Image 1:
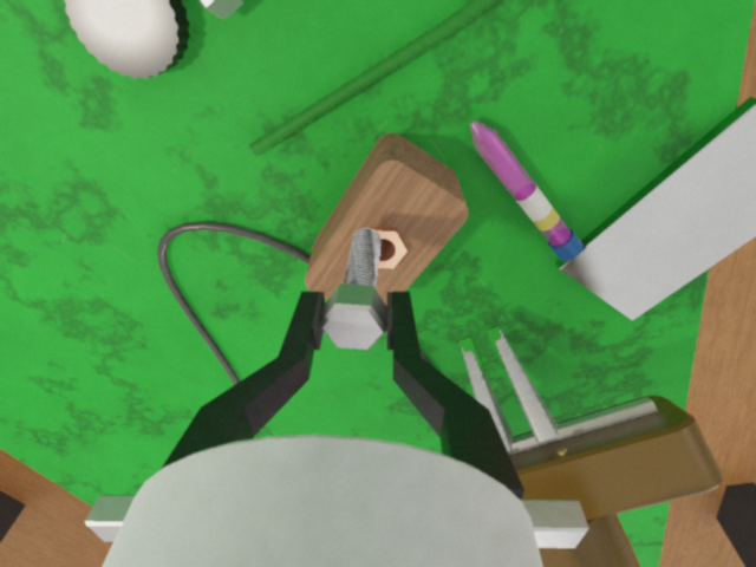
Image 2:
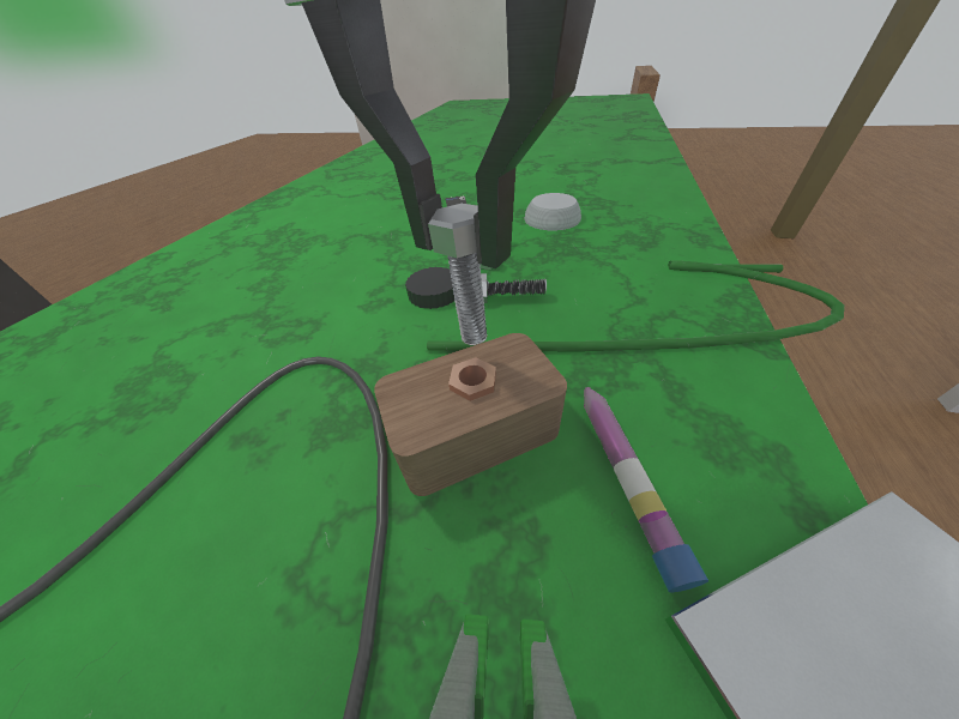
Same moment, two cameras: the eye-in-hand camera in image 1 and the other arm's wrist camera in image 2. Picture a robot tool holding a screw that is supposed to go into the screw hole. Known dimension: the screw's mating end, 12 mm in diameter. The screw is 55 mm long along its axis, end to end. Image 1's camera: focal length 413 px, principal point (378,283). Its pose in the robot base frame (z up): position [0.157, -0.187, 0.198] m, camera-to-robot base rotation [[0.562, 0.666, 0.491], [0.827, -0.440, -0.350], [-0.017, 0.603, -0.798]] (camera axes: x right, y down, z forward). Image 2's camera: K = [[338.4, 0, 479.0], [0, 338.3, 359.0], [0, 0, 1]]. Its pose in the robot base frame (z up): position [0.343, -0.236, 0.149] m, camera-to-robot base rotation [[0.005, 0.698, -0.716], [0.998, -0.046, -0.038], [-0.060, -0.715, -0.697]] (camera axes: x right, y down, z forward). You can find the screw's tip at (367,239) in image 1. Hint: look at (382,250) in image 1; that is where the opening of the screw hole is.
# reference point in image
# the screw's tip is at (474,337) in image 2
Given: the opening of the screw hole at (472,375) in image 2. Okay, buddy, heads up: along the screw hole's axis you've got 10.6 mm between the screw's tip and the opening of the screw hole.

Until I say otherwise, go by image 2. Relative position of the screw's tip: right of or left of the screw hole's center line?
right
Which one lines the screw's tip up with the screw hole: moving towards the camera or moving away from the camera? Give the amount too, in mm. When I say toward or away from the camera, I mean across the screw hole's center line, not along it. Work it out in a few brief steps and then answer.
Image 2: tip at (474,337), screw hole at (472,375)
Image 1: tip at (367,239), screw hole at (382,250)
Let g be the gap along the axis, d the offset away from image 2's camera, and s the offset to the right in image 2
s ≈ 2.5 mm
In image 2 it looks 16.9 mm out along the axis: 0.69 g + 0.73 d - 0.01 s = 16.9
In image 1 it looks -4.3 mm out along the axis: 0.54 g - 0.66 d - 0.53 s = -4.3
Solving: g = 10.6 mm, d = 13.2 mm
Answer: towards, 13.2 mm
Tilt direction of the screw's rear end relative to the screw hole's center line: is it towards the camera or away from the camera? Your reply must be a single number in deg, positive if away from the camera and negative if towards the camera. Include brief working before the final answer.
Tip at (474,337)
50 mm back along its center line: (459,226)
If it were straight, that would be at (464,227)
The difference has a component of 1.7 px away from the camera
At about 1.19 px/mm, that's 1.7 / 1.19 = 1.4 mm
Its rear end leans asin(1.4 / 50) = 2° that way, so its tip points towards the camera
Answer: 2
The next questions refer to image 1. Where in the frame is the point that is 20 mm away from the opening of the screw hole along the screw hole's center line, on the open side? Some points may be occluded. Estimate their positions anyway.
(381,276)
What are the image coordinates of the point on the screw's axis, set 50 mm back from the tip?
(354,319)
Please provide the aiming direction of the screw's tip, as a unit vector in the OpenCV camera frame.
[0.06, -0.60, 0.80]
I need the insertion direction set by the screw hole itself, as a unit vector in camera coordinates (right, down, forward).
[0.02, -0.60, 0.80]
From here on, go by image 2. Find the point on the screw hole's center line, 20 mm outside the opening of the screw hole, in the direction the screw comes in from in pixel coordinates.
(468,341)
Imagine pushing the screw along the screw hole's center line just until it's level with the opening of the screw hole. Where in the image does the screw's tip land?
(475,354)
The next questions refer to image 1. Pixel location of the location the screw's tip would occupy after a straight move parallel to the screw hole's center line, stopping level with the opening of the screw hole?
(367,227)
